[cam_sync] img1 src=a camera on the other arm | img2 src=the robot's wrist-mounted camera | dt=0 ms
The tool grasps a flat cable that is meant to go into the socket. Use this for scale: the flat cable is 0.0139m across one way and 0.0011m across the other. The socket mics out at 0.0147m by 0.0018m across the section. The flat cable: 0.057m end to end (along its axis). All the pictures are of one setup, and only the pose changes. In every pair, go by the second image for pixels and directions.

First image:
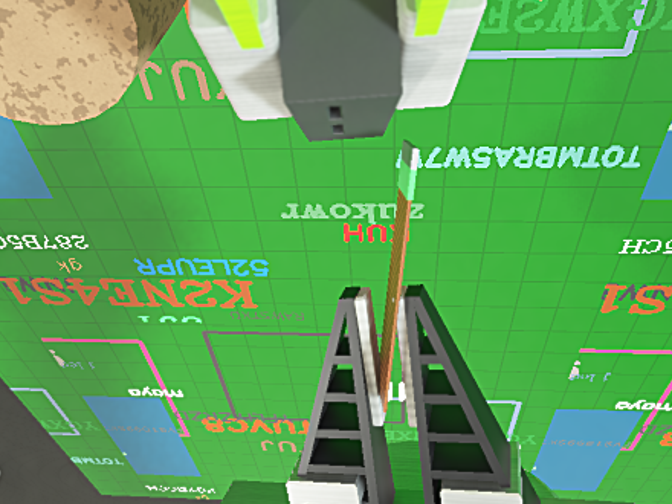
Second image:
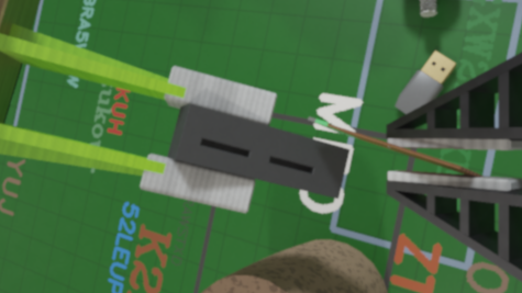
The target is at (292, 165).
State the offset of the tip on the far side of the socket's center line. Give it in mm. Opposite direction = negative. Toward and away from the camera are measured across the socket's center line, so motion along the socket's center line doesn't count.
9.1
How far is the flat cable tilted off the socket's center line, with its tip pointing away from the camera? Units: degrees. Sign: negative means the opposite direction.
-10.6
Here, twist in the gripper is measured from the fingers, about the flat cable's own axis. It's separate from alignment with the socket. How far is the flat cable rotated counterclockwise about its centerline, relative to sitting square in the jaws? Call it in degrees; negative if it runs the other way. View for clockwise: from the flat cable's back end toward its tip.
-17.4
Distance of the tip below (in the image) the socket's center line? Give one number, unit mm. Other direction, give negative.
-12.8
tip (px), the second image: (325, 125)

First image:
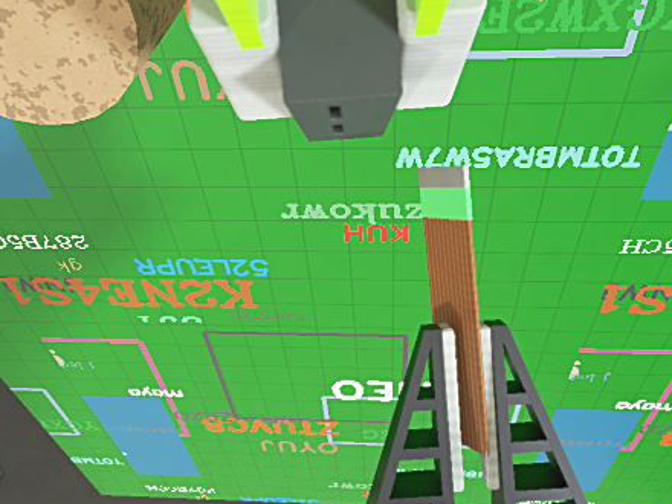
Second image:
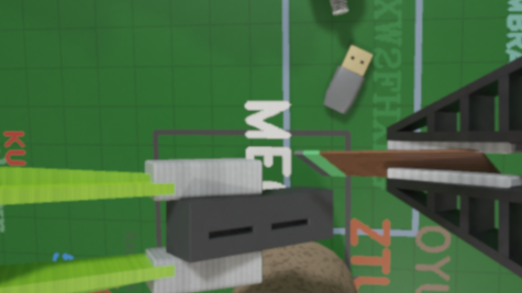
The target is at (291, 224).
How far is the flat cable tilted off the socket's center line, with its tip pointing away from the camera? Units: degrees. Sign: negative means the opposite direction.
-4.7
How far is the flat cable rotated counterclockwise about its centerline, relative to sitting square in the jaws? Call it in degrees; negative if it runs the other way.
-30.1
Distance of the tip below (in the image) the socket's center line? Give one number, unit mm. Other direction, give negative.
-19.2
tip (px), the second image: (308, 163)

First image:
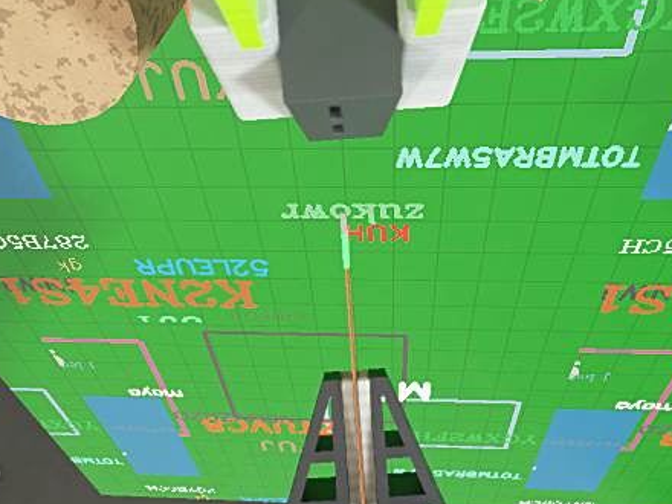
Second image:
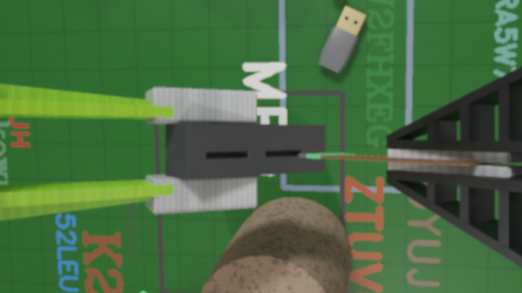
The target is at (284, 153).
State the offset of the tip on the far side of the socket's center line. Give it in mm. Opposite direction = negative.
0.0
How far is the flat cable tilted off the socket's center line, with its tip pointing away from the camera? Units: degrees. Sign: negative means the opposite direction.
0.0
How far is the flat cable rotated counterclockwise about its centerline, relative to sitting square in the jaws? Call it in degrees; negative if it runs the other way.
0.0
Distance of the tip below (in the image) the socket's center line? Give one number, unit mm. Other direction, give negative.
0.0
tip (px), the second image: (315, 155)
